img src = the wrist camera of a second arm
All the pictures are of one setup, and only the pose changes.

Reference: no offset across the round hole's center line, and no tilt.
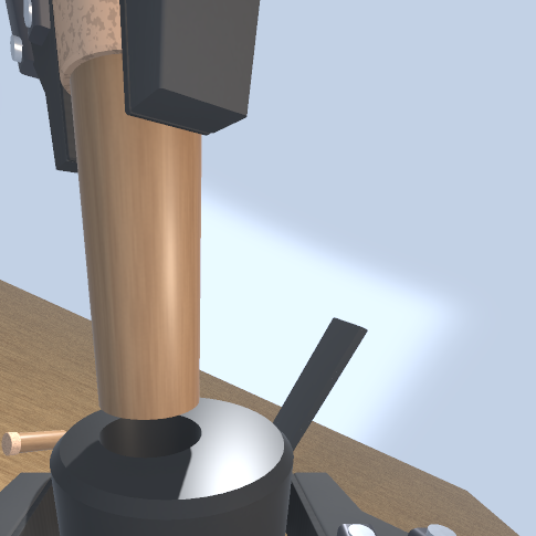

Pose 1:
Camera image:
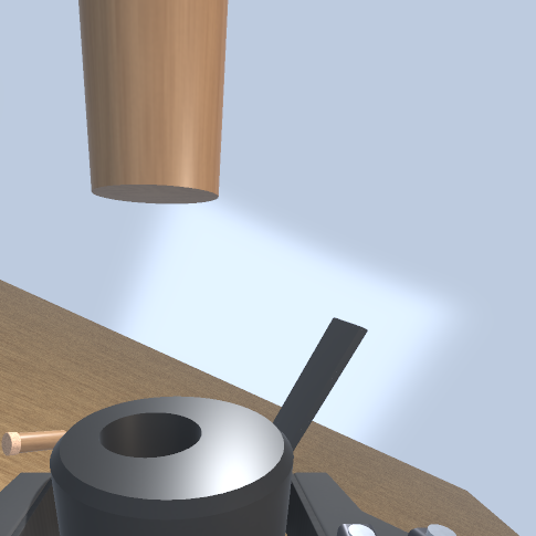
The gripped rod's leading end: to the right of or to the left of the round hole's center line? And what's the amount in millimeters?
2.9 mm right
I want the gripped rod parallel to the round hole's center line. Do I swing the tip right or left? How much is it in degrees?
1° right
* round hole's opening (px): (151, 432)
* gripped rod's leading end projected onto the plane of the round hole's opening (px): (162, 438)

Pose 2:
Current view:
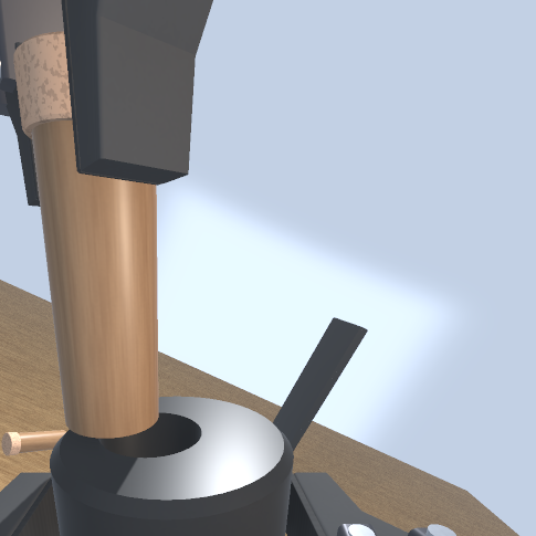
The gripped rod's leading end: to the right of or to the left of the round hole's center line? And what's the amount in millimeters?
9.6 mm left
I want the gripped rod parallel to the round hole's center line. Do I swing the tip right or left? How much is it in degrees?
1° right
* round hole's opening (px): (151, 432)
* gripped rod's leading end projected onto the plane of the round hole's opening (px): (113, 422)

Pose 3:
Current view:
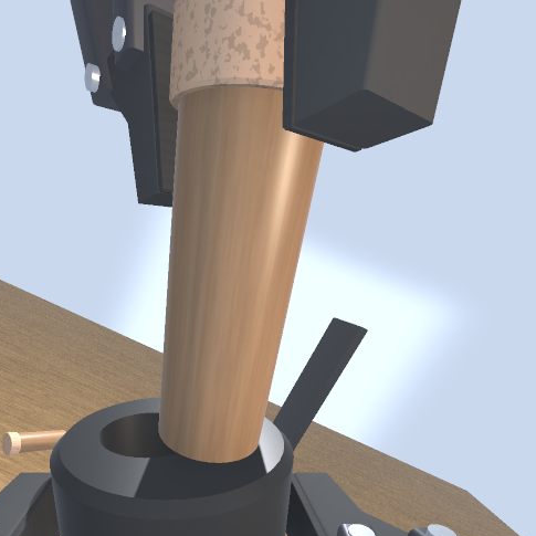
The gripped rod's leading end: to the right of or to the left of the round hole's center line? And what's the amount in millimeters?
14.5 mm right
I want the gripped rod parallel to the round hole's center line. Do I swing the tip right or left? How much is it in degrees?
5° right
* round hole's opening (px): (151, 432)
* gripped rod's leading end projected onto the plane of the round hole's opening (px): (208, 438)

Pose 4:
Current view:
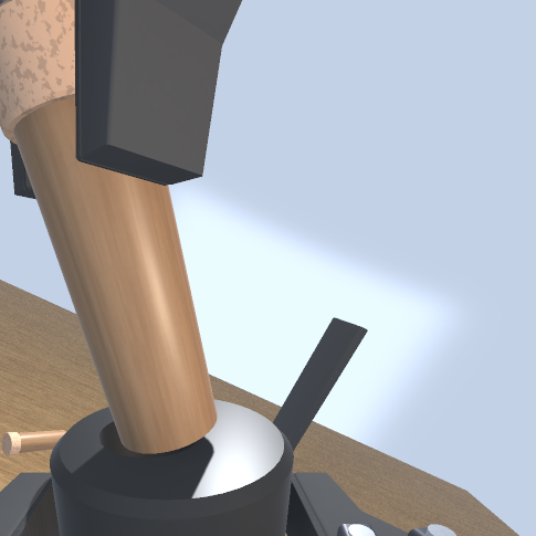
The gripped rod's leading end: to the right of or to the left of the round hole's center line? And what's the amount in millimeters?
4.5 mm right
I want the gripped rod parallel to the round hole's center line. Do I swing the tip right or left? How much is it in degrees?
13° left
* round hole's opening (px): (151, 432)
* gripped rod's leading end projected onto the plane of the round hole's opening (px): (168, 435)

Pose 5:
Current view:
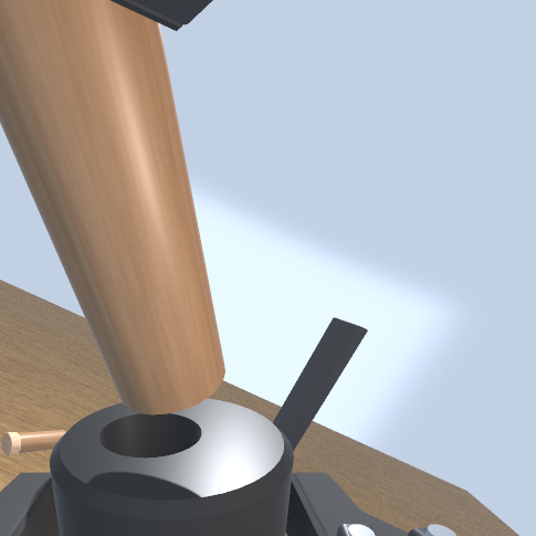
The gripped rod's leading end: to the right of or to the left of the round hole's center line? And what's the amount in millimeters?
5.3 mm right
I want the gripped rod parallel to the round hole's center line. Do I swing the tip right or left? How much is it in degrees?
14° left
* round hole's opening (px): (151, 432)
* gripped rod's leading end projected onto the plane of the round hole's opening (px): (172, 442)

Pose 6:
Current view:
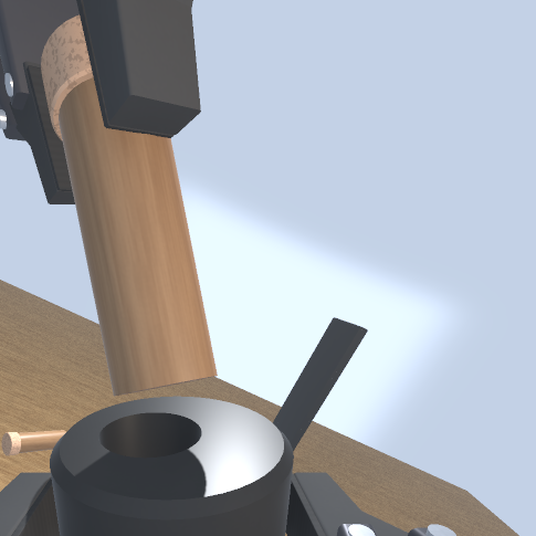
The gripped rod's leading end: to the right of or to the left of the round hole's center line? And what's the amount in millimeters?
4.1 mm right
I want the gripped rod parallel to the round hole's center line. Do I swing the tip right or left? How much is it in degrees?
9° left
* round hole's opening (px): (151, 432)
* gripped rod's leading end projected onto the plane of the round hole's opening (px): (167, 437)

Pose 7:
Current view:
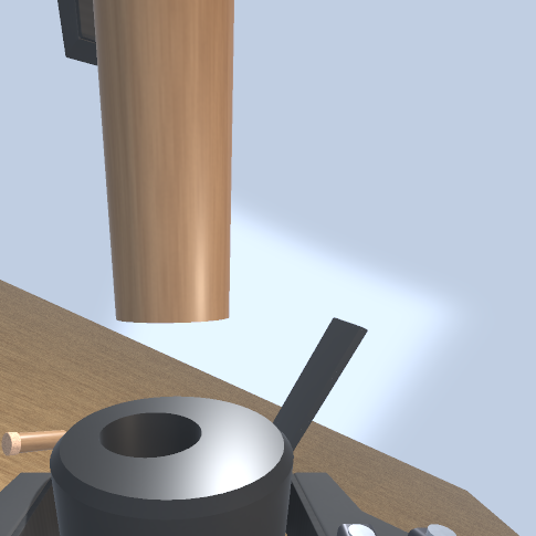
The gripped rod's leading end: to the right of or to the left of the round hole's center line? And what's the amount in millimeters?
5.9 mm right
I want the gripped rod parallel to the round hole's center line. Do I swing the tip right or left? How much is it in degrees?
1° left
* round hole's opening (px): (151, 432)
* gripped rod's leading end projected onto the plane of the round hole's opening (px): (174, 438)
